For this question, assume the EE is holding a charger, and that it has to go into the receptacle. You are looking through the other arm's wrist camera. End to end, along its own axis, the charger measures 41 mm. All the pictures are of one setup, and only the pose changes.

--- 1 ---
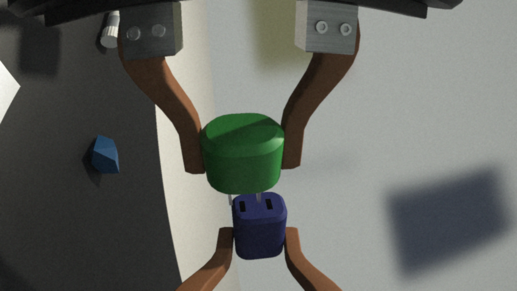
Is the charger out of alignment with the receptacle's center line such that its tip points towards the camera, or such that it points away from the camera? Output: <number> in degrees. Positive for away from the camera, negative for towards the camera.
10
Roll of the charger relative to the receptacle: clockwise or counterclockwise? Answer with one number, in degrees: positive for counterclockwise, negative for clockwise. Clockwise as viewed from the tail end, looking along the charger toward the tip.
-2
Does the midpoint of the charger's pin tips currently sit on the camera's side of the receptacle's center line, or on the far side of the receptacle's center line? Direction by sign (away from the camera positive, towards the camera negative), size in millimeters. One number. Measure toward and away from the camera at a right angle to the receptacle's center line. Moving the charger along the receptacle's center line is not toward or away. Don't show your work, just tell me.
-1
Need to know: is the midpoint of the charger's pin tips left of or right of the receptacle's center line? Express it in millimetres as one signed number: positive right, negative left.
-5
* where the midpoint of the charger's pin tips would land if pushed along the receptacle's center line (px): (244, 206)
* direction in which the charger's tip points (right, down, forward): [-0.01, 0.76, 0.65]

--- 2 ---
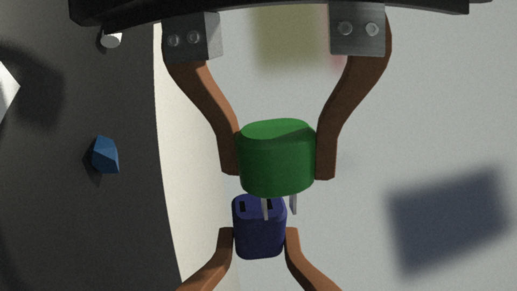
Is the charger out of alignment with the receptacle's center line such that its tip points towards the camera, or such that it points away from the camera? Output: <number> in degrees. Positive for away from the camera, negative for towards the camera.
-5
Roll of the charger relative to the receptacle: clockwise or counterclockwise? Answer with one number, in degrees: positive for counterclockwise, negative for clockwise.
2
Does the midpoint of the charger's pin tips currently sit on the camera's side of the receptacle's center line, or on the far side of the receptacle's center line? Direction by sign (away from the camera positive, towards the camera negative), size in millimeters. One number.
-8
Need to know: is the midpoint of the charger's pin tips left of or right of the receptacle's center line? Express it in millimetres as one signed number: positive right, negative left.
11
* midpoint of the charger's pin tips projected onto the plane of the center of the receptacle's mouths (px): (278, 217)
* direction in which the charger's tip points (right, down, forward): [0.08, 0.90, 0.43]

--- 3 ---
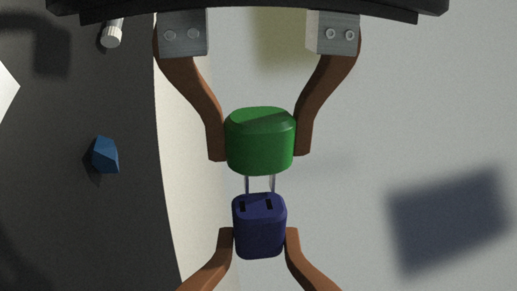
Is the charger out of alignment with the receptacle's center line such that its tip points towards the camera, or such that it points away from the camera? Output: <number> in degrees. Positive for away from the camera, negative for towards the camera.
0
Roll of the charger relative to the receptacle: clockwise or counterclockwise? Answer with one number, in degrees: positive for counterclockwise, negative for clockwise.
2
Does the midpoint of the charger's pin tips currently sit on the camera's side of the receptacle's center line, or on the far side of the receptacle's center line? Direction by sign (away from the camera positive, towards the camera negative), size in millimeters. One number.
9
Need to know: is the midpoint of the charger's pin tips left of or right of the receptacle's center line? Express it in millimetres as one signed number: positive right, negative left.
2
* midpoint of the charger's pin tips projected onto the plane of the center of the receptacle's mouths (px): (259, 192)
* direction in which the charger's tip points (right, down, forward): [-0.01, 0.86, 0.51]

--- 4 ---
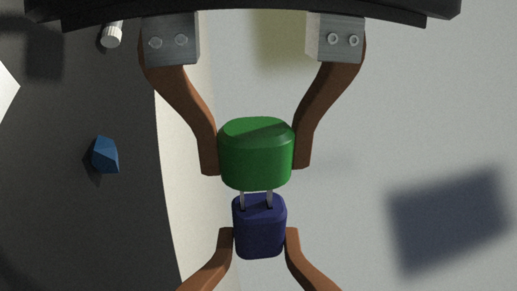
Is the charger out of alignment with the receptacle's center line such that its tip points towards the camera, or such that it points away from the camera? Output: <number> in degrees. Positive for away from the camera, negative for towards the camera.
0
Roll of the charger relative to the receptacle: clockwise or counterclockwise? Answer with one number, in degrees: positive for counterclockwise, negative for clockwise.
0
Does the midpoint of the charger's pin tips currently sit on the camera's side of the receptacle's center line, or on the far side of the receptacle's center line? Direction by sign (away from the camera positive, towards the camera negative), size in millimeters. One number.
0
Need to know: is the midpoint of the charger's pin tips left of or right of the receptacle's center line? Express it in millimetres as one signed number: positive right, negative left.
0
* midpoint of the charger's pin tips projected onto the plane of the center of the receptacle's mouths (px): (255, 205)
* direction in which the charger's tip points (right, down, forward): [-0.01, 0.86, 0.51]
